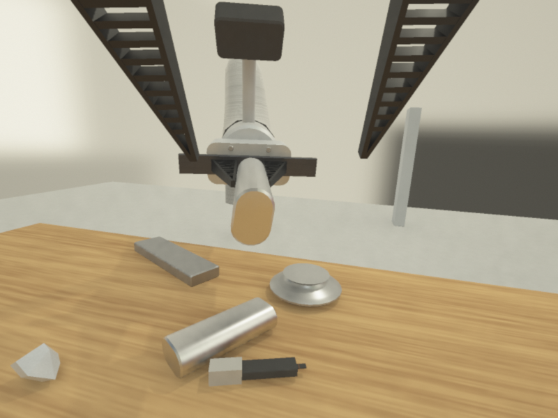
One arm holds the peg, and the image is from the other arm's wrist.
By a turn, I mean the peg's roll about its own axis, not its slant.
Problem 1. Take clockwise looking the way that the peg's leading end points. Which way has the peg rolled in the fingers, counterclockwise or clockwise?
Counterclockwise
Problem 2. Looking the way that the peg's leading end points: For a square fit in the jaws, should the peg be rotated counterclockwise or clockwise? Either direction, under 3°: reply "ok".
Clockwise
